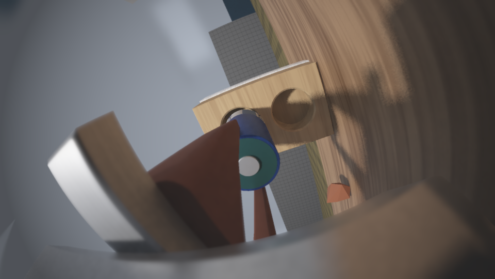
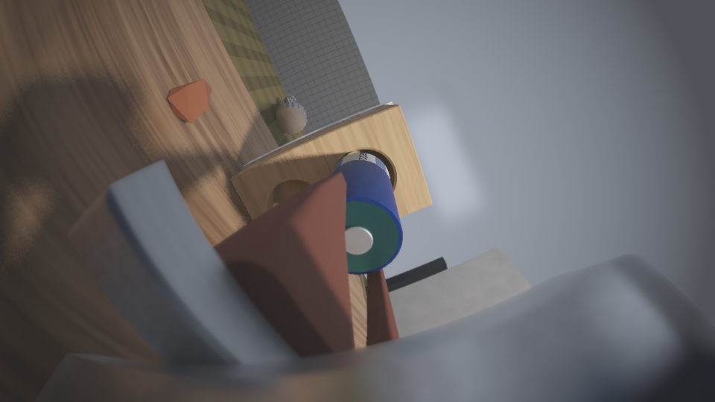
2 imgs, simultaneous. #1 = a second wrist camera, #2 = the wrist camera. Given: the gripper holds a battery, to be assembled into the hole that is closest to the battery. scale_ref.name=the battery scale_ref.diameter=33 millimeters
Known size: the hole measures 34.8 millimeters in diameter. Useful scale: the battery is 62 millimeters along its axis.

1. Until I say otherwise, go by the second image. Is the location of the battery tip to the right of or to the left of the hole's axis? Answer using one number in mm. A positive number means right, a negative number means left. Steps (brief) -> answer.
Tip at [360, 180], hole at [365, 179]
Gap along the axis ≈ 1.9 mm
Pushed straight in, it lands at [360, 179]
Its miss has a component of 4.8 px left
Scale that way ≈ 1.75 px/mm
Offset = 4.8 / 1.75 = 2.7 mm
Final answer: -2.7

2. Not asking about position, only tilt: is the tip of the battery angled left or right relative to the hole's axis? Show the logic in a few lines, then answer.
Tip at [360, 180]
50 mm back along its center line: [357, 224]
If it were straight, that would be at [370, 217]
The difference has a component of 14.7 px left
At about 2.59 px/mm, that's 14.7 / 2.59 = 5.7 mm
Its tail end leans asin(5.7 / 50) = 7° that way, so its tip points right
Final answer: Right

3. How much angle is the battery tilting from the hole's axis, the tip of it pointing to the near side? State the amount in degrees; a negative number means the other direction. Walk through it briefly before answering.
Tip at [360, 180]
50 mm back along its center line: [357, 224]
If it were straight, that would be at [370, 217]
The difference has a component of 2.9 px to the far side
At about 2.33 px/mm, that's 2.9 / 2.33 = 1.2 mm
Its tail end leans asin(1.2 / 50) = 1° that way, so its tip points to the near side
Final answer: +1
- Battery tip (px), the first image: [245, 129]
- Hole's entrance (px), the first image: [242, 128]
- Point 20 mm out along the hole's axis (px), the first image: [239, 138]
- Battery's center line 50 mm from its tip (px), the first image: [247, 156]
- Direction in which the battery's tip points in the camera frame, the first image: [-0.03, -0.36, 0.93]
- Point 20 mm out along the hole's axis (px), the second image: [368, 190]
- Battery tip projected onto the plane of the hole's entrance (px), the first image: [245, 128]

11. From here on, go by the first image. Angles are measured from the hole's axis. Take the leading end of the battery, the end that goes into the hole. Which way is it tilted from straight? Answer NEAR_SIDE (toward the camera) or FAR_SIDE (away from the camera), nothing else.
FAR_SIDE

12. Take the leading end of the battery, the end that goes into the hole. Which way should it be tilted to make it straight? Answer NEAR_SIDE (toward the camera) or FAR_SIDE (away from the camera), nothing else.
NEAR_SIDE
